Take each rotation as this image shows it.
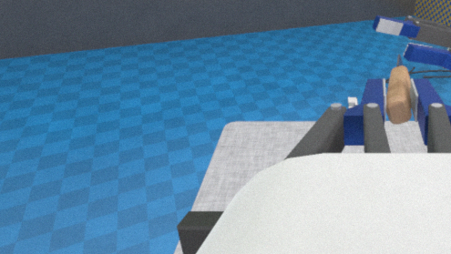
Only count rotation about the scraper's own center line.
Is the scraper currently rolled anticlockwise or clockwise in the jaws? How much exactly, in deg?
anticlockwise, 18°
